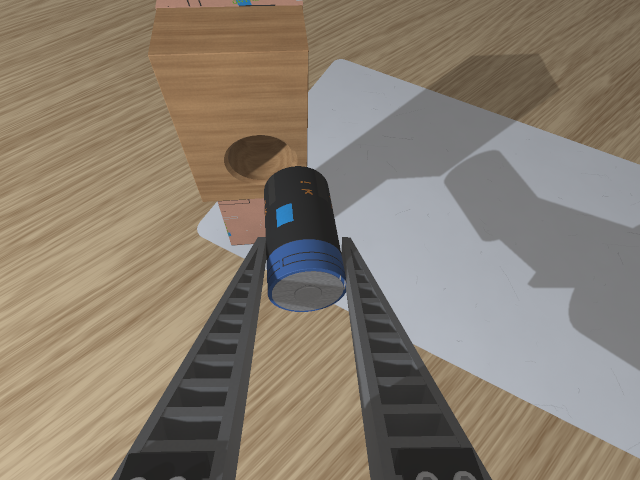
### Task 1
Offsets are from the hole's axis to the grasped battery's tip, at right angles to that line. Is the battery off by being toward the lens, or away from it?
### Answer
Away from the lens, 4 mm.

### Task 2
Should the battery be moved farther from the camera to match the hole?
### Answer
No

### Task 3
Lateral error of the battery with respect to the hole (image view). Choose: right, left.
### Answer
Right

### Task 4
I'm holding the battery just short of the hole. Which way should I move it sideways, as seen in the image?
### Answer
Left.

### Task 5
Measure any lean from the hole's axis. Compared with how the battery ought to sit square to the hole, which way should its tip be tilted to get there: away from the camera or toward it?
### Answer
Toward it
